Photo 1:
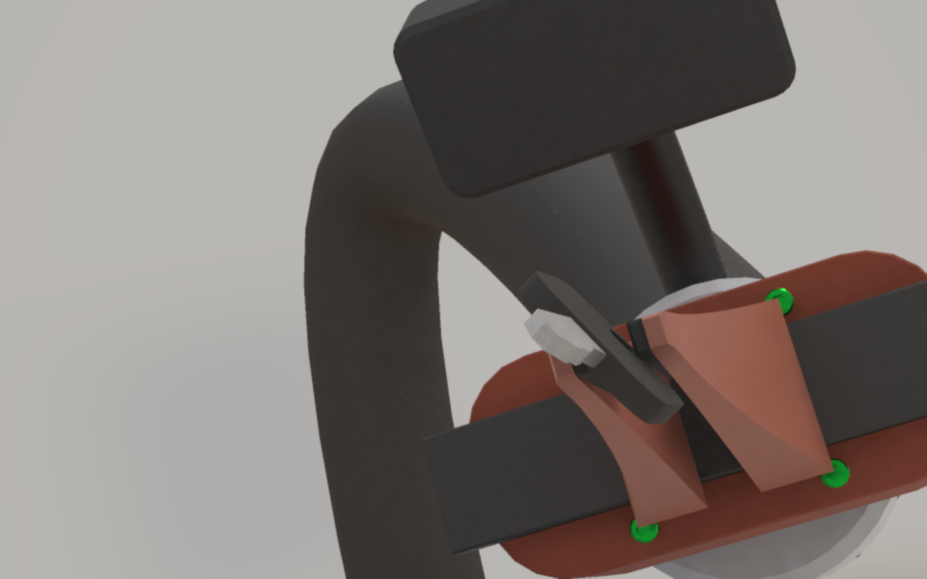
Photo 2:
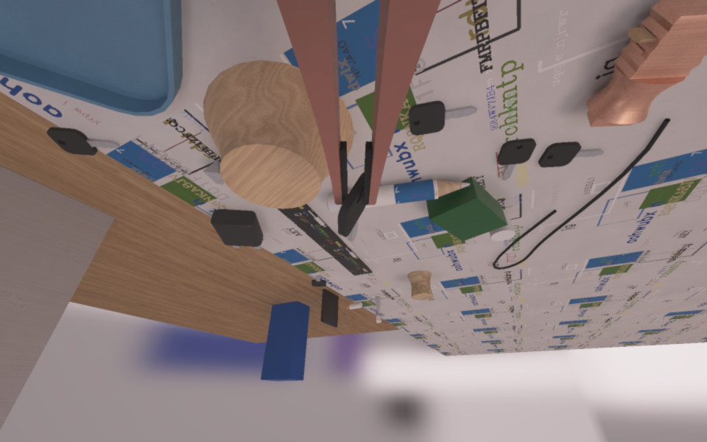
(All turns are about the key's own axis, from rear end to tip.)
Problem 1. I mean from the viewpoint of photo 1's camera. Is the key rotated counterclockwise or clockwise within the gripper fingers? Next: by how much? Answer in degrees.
counterclockwise, 27.1°

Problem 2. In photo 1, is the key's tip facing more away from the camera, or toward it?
toward
